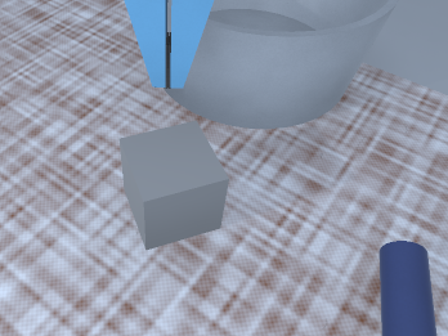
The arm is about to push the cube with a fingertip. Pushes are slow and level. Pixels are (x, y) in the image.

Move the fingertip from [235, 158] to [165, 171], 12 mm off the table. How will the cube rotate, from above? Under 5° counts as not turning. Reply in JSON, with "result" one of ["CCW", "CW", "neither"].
{"result": "CCW"}
